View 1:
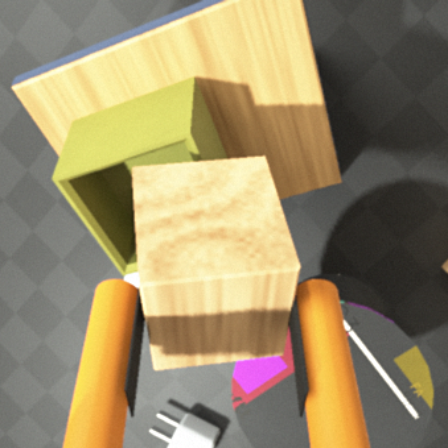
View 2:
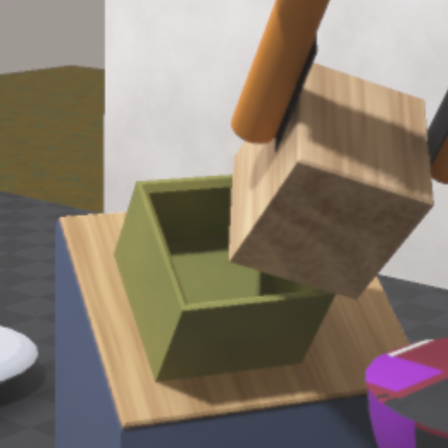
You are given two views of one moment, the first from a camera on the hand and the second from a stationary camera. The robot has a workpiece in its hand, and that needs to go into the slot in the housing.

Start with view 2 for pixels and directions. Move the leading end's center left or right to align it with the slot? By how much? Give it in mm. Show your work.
Leading end at (292, 228), slot at (234, 236)
Gap along the axis ≈ 3.7 mm
Pushed straight in, it lands at (289, 236)
Its miss has a component of 50.3 px right
Scale that way ≈ 3.27 px/mm
Offset = 50.3 / 3.27 = 15.4 mm
So: left, 15.4 mm
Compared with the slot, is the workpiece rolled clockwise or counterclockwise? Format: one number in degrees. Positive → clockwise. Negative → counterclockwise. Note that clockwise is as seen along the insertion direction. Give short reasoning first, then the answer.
Across its leading end, its midline runs from (232, 210) to (351, 246)
Matched to the slot, that would run from (235, 228) to (347, 228)
So it's rolled about 20° clockwise
So: +20
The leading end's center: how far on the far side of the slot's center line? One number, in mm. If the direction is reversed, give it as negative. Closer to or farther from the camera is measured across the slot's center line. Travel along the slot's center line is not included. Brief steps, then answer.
View 2: leading end at (292, 228), slot at (234, 236)
View 1: leading end at (200, 211), slot at (152, 214)
Let g be the gap along the axis, d the offset away from view 2's camera, and s the offset to the right in view 2
s ≈ 15.4 mm
In view 2 it looks 8.9 mm out along the axis: 0.68 g + 0.73 d - 0.02 s = 8.9
In view 1 it looks -3.6 mm out along the axis: 0.65 g - 0.76 d + 0.06 s = -3.6
Solving: g = 3.7 mm, d = 9.1 mm
So: +9.1
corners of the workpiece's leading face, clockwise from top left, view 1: (134, 167), (261, 157), (254, 247), (148, 257)
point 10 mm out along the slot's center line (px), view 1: (149, 233)
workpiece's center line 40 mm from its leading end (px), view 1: (216, 300)
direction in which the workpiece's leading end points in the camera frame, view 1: [-0.14, -0.79, 0.60]
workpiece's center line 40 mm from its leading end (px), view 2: (350, 147)
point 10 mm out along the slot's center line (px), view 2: (242, 215)
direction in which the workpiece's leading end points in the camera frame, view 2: [-0.36, 0.65, 0.67]
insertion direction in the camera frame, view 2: [-0.22, 0.71, 0.67]
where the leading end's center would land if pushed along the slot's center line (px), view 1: (200, 204)
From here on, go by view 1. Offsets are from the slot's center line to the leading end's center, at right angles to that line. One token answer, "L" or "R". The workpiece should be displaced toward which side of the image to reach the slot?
L
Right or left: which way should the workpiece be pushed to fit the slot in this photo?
It should be pushed to the left.
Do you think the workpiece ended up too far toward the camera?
Yes
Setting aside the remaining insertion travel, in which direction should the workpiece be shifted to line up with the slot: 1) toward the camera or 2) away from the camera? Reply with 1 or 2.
2
